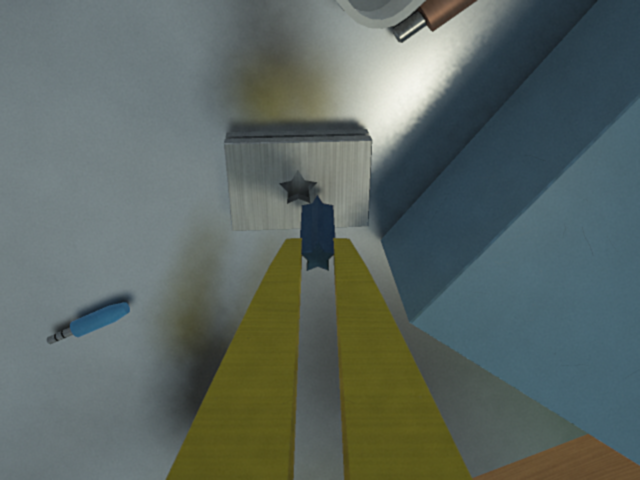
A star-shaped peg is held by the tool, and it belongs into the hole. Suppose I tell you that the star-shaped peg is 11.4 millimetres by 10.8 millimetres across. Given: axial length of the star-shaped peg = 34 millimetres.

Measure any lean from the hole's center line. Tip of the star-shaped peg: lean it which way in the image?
Left

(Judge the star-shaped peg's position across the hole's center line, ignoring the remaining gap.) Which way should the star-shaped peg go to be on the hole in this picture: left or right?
left

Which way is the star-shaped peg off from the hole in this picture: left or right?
right

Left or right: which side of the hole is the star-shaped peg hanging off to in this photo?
right

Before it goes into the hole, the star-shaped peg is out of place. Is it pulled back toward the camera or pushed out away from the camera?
Pushed out
